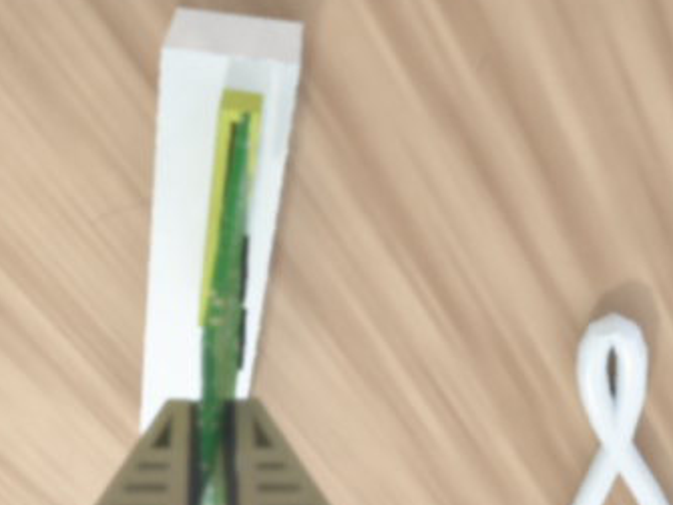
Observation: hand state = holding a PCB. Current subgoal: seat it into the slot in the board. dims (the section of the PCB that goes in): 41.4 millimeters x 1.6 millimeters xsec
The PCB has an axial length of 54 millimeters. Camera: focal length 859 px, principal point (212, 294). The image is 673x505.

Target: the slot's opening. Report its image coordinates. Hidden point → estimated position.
(225, 230)
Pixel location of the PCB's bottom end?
(242, 228)
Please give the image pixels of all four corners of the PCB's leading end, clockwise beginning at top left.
(240, 113), (250, 113), (244, 324), (235, 324)
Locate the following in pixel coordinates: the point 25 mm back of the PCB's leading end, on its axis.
(229, 324)
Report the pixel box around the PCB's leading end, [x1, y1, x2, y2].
[235, 113, 250, 324]
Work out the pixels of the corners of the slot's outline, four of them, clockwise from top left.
(230, 120), (246, 122), (221, 323), (208, 321)
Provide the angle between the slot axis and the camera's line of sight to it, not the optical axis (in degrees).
33.6
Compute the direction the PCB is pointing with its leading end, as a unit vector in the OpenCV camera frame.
[0.10, -0.61, 0.79]
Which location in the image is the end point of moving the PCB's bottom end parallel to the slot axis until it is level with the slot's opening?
(246, 202)
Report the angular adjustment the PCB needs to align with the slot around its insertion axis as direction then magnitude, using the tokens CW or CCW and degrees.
CW 5.1
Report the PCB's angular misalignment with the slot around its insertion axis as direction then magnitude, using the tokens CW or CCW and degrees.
CCW 5.1
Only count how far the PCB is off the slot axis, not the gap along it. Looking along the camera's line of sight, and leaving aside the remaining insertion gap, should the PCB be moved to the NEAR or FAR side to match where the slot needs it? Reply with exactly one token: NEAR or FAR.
FAR
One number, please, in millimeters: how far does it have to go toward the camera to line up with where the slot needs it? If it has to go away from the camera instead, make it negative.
-6.3 mm
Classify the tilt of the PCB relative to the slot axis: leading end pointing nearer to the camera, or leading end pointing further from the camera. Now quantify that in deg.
0.0°
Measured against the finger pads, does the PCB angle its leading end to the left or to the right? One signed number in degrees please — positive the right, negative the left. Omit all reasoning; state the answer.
5.9
